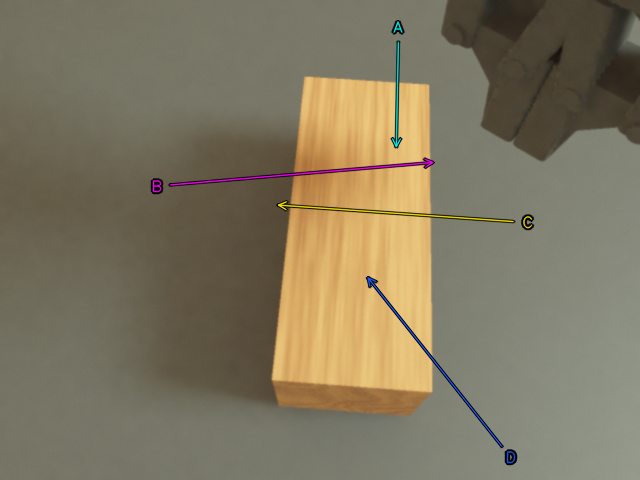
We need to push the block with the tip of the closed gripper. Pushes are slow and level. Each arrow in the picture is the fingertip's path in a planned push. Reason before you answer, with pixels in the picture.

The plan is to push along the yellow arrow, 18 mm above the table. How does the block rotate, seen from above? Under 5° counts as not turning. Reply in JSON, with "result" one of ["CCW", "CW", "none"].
Center of mass: (355, 241)
Path: (513, 221) to (278, 205)
Looking along the push, its line passes 12 mm right of the center of mass.
Pushing on the right turns it counterclockwise.
Answer: {"result": "CCW"}
